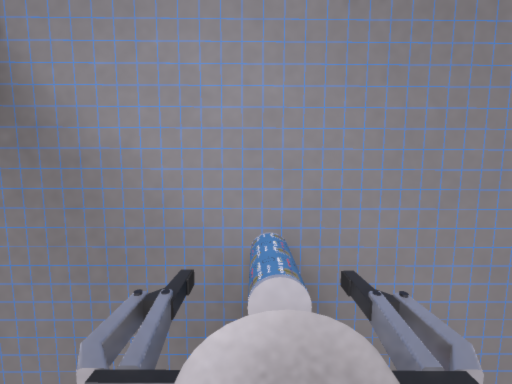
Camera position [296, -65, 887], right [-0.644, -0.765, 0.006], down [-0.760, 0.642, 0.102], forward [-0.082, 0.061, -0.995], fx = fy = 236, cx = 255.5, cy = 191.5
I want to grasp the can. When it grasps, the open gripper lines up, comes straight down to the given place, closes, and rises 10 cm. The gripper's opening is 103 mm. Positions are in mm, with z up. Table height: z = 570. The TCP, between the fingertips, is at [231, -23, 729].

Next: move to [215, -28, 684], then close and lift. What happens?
A finger catches its edge, and pushes it aside.

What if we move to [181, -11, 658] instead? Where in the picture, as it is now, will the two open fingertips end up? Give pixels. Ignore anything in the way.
[235, 288] and [336, 288]

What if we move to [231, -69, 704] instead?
[246, 226] and [375, 227]

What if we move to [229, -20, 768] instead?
[174, 316] and [365, 317]

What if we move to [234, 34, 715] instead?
[140, 311] and [273, 312]
